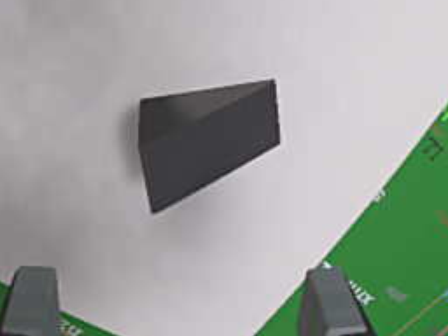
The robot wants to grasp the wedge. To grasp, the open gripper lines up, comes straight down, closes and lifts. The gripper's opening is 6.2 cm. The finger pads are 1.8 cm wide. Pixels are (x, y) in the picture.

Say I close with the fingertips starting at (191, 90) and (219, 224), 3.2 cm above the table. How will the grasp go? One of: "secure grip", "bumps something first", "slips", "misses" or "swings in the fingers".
secure grip
